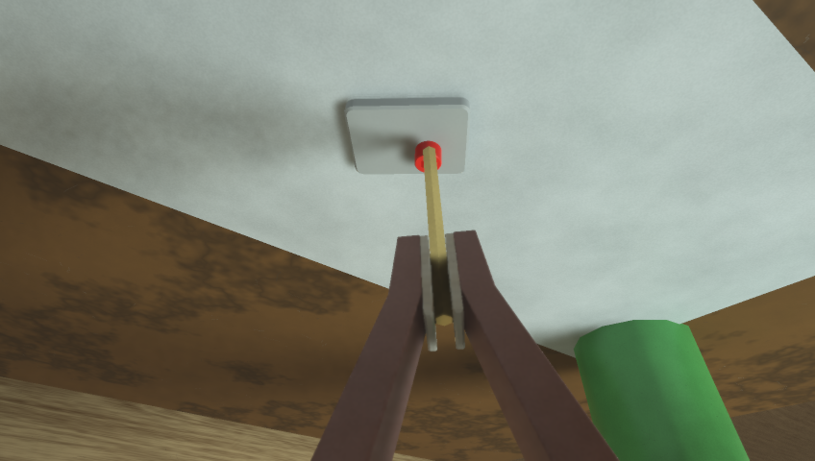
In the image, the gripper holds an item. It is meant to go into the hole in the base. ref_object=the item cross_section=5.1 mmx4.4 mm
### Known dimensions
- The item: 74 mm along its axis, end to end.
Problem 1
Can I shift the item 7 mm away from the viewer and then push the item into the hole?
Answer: Not yet. Swing the item's back end 3 degrees to the left and 11 degrees away from the viewer, pivoting on its leading end. Turn it 3 degrees clockwise, as seen from its back end. Then make that move, and push it straight in.

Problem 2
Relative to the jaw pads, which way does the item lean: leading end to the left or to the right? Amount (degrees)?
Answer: 0 degrees

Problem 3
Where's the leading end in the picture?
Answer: (429, 151)

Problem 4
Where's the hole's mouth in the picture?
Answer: (427, 164)

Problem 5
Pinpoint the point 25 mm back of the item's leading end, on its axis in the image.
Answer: (432, 194)

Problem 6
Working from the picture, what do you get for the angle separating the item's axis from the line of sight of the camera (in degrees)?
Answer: 32 degrees

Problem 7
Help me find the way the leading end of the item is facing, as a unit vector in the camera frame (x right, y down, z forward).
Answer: [-0.01, -0.67, 0.74]

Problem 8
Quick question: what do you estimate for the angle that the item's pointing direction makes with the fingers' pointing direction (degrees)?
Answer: 2 degrees

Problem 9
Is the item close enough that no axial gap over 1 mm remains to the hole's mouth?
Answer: yes

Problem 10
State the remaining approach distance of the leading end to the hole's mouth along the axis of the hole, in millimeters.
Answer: 1 mm

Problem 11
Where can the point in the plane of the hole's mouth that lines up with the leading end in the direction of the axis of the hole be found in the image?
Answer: (429, 150)
